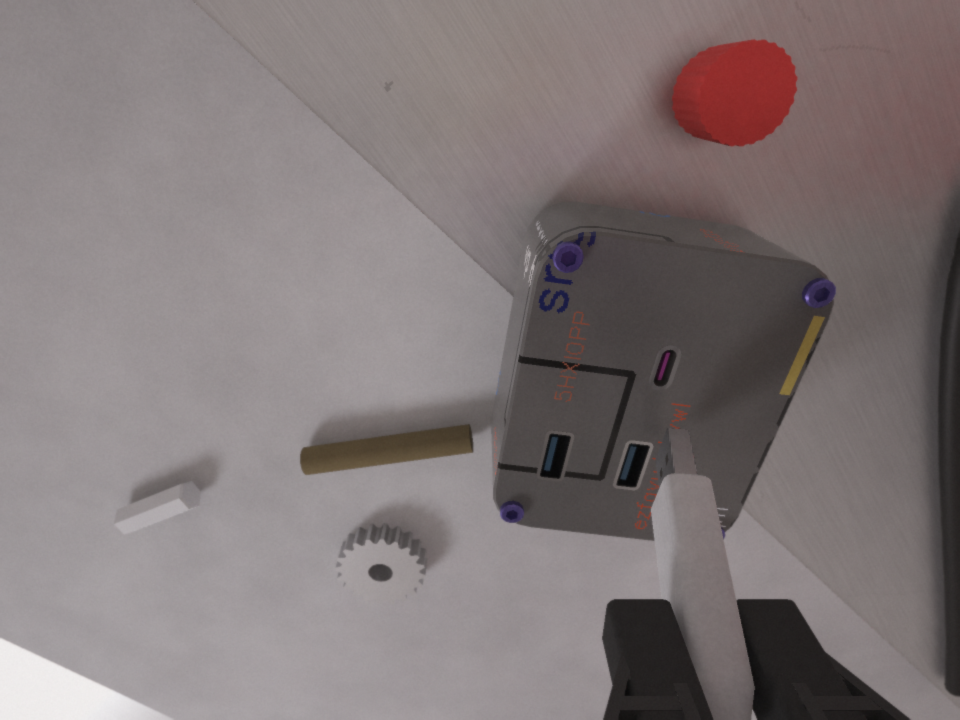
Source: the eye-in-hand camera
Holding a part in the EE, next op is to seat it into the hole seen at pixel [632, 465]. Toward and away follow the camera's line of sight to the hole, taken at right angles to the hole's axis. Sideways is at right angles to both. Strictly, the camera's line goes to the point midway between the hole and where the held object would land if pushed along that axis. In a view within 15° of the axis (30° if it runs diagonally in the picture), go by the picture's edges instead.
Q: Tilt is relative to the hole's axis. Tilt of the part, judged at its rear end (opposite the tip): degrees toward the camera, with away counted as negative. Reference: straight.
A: -15.0°

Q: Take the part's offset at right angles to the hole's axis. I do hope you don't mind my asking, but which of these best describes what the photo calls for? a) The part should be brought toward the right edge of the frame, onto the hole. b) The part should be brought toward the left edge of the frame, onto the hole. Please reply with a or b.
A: b

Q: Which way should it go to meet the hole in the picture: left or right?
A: Left

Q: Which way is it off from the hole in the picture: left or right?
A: Right

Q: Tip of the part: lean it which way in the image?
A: Left

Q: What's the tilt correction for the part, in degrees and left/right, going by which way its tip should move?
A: 14.2° left

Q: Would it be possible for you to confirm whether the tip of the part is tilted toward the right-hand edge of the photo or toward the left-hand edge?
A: It is tilted toward the right-hand edge.

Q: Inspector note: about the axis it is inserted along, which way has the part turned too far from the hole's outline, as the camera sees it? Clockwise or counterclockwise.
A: counterclockwise

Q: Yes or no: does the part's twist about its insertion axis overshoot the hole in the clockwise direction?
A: No

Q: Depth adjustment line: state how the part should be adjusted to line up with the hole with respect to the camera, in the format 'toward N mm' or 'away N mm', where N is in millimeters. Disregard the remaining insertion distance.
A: away 7 mm
